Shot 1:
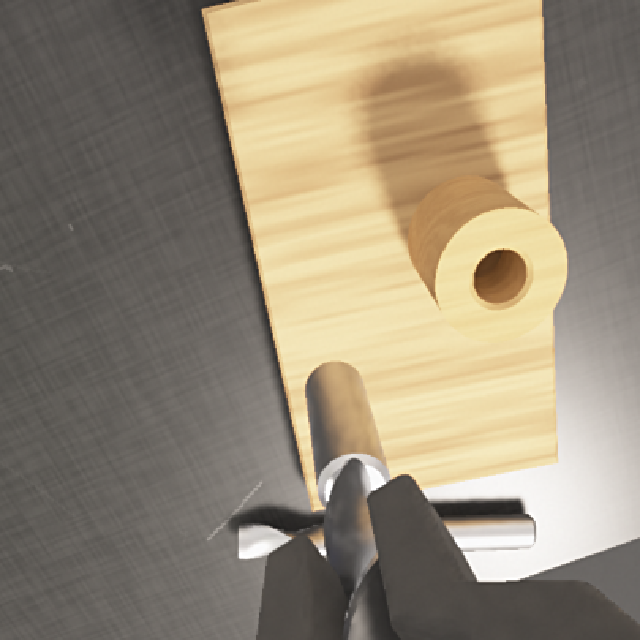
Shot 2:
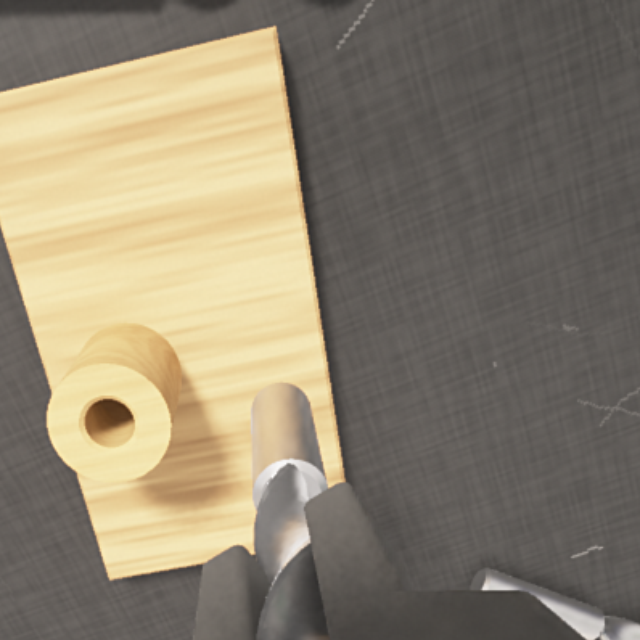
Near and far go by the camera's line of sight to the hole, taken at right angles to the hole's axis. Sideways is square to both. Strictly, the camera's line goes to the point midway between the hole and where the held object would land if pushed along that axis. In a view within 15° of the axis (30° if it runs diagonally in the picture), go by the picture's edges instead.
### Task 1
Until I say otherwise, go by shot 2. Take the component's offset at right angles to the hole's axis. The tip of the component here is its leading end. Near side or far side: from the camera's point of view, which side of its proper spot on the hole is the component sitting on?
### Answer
Near side
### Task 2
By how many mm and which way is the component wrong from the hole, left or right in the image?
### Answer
32.5 mm right
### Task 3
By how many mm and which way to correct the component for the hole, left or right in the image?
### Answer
32.5 mm left
